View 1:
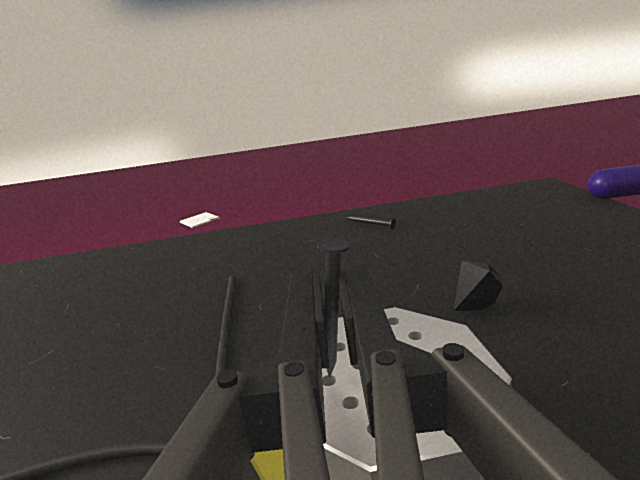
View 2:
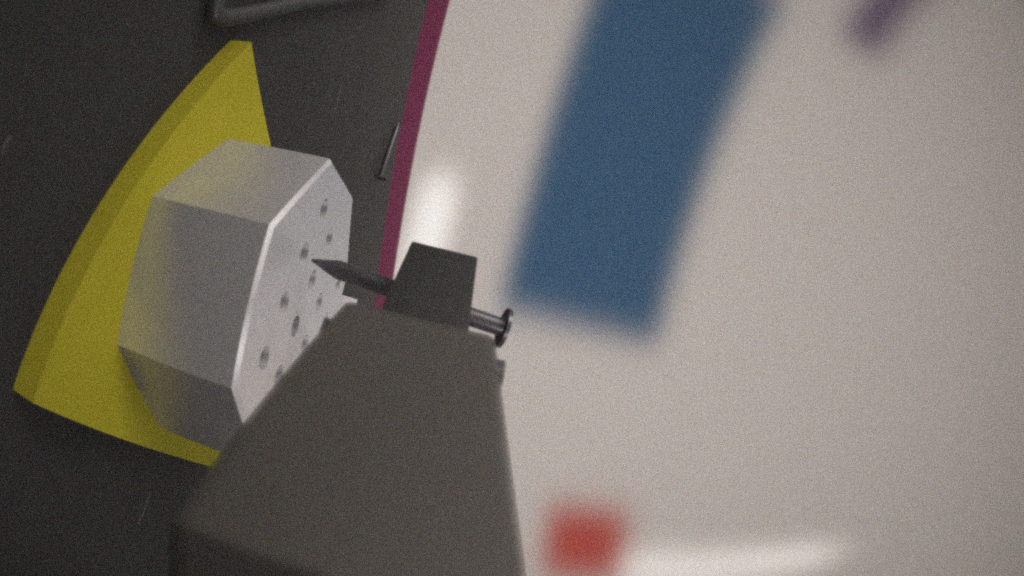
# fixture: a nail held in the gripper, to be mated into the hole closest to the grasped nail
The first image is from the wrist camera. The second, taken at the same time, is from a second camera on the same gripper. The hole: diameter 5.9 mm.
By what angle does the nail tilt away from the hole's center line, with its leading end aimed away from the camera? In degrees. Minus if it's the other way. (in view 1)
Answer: 0
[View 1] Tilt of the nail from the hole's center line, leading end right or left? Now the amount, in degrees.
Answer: left, 8°
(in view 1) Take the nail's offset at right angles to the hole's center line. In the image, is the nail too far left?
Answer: No
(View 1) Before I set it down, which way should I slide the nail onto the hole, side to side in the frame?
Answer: Left
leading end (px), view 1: (329, 376)
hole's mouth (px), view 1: (328, 380)
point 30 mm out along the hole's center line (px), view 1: (318, 310)
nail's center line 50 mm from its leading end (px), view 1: (333, 249)
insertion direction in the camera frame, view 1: [0.12, 0.92, 0.38]
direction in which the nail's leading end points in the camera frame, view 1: [-0.01, 0.93, 0.36]
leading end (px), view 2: (312, 260)
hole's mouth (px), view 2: (304, 253)
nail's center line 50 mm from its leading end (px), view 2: (498, 326)
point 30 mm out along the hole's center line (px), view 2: (418, 281)
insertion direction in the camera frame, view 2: [-0.96, -0.24, -0.15]
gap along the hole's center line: 3 mm
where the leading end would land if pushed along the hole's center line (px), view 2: (302, 257)
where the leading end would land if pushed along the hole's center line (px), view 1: (330, 382)
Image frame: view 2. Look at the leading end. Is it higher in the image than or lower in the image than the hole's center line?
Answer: lower
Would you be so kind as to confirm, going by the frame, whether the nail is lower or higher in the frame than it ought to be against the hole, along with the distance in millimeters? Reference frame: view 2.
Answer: Lower, 1 mm
